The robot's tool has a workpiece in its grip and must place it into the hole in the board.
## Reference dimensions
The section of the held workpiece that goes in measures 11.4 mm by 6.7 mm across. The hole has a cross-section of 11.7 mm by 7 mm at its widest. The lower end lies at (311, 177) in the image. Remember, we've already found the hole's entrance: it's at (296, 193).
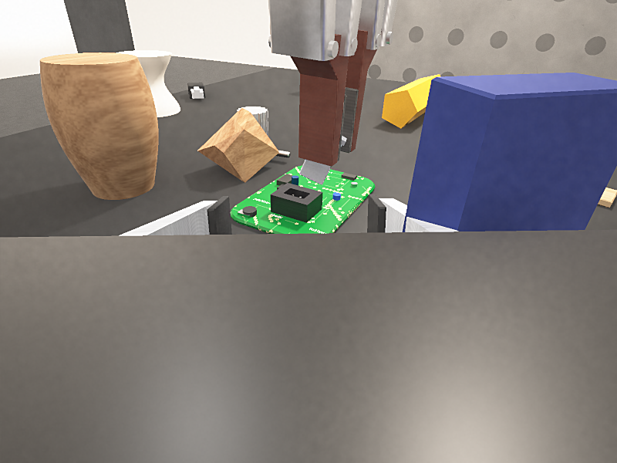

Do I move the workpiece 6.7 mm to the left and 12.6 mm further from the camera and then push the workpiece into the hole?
Not yet. Tilt the workpiece's upper end 21.8° to the left, pivoting on its lower end. Twist it 18.3° clockwise, as seen from its upper end. Then make that move, and guide it straight in.

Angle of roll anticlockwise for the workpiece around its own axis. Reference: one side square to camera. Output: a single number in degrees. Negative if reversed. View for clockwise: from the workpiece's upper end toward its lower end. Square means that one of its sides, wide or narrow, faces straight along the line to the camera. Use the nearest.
-0.1

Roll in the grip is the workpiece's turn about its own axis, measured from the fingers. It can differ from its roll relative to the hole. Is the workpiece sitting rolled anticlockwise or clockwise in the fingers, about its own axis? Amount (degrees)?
16.5° anticlockwise

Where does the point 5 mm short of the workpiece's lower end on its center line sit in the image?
(316, 167)

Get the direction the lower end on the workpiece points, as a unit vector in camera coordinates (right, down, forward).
[-0.40, 0.78, 0.48]

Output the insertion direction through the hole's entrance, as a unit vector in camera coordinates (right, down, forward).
[-0.03, 0.85, 0.53]

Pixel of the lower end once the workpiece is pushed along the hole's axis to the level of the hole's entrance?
(310, 205)

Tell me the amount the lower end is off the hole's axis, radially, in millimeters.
14.3
